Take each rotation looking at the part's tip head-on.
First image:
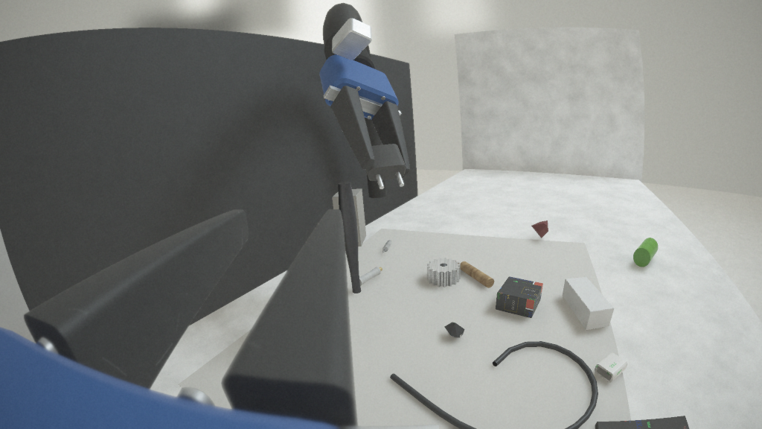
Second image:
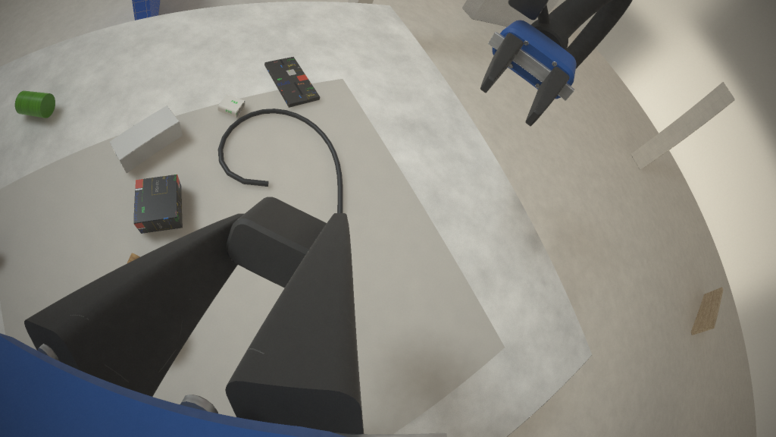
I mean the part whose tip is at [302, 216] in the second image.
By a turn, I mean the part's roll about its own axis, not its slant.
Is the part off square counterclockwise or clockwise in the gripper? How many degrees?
Counterclockwise, 27°
